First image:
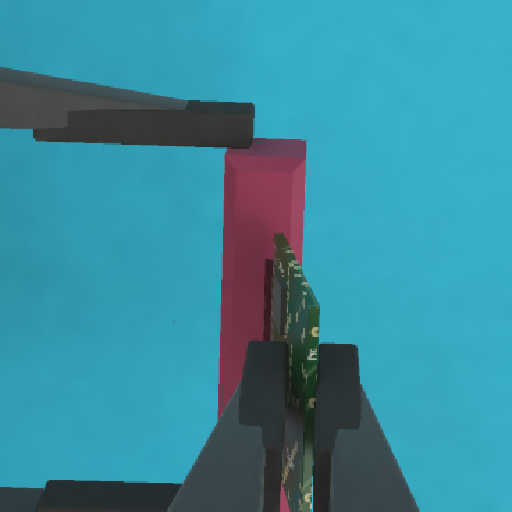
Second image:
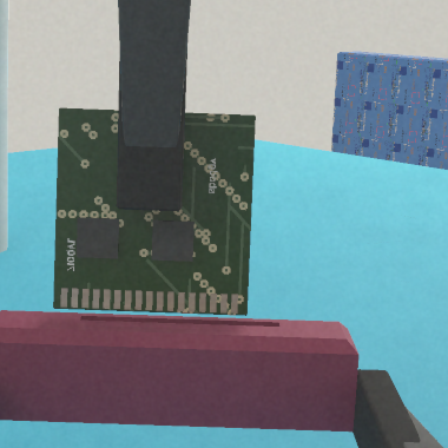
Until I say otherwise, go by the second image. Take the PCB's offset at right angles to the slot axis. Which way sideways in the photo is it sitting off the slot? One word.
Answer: left
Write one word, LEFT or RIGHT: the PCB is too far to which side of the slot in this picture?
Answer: LEFT
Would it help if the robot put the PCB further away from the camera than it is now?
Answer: No
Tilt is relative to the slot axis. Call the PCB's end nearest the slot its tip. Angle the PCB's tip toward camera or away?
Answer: away
